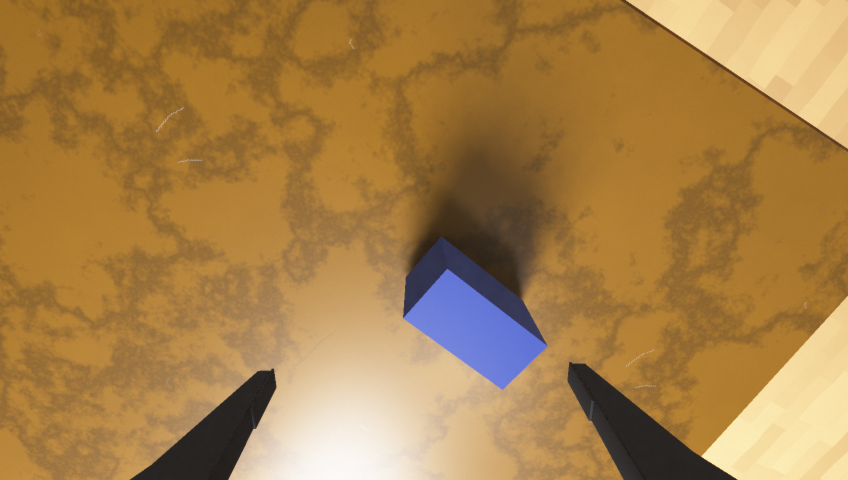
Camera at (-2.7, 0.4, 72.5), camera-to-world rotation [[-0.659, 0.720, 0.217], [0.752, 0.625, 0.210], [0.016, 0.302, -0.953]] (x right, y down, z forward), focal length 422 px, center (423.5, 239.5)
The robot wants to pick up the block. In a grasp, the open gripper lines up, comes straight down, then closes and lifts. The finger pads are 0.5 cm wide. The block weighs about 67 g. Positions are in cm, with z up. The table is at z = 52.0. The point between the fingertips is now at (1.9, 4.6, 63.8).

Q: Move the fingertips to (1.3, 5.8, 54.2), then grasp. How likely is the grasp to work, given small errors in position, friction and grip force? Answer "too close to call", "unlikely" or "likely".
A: unlikely

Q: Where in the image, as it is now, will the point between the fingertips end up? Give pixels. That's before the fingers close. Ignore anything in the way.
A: (447, 256)

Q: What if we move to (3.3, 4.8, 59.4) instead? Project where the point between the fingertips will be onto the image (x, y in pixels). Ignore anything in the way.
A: (398, 330)

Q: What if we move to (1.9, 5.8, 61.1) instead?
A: (450, 345)

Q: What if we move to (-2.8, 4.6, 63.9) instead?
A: (566, 236)

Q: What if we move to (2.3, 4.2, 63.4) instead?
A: (399, 370)

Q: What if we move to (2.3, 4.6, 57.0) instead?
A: (412, 279)

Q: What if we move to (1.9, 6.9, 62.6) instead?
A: (485, 396)
